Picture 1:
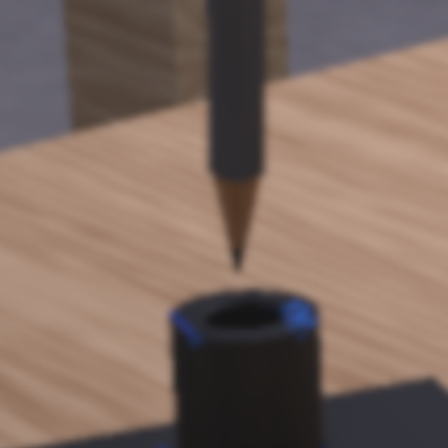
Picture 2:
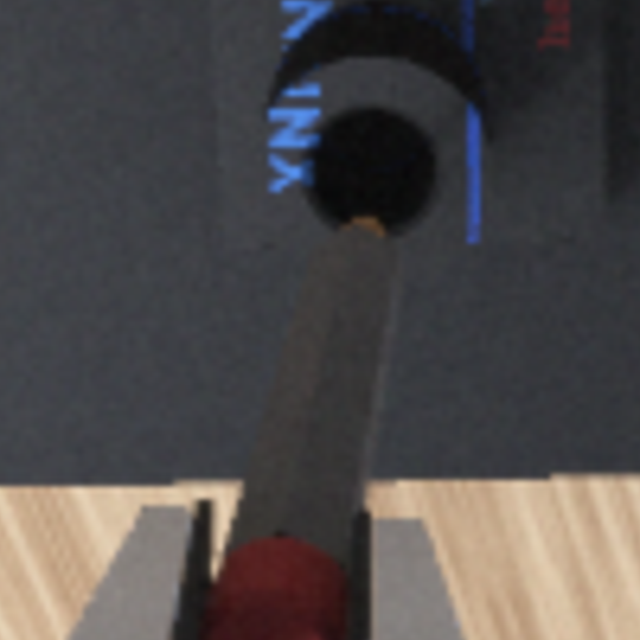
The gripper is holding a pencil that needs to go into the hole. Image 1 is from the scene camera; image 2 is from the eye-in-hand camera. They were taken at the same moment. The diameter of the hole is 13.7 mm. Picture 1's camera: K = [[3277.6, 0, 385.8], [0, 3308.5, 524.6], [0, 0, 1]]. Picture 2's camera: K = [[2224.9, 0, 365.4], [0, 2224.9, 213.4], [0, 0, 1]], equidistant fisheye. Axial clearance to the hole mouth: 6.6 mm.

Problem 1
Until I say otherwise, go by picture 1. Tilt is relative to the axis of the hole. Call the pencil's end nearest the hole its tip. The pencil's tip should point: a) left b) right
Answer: b

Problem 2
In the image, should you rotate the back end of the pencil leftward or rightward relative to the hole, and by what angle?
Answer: Leftward, 2°

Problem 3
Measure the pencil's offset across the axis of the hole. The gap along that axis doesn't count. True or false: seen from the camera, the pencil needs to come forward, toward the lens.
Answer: True

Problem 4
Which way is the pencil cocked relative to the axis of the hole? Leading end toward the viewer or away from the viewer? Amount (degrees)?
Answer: 0 degrees

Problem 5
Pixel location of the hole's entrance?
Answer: (244, 314)

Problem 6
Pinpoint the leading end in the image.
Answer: (237, 271)

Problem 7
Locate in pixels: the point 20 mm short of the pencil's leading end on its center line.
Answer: (236, 156)

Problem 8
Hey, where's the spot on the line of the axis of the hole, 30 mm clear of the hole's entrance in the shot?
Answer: (235, 141)

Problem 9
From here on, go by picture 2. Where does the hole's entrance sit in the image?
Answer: (372, 173)

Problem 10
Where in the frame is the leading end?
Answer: (369, 217)

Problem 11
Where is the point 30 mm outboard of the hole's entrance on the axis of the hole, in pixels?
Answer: (363, 264)

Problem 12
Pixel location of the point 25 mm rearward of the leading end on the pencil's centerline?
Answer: (350, 298)

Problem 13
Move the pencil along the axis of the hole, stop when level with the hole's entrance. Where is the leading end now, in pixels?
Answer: (371, 198)

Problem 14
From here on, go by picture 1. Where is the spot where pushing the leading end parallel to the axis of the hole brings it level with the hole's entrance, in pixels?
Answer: (239, 308)
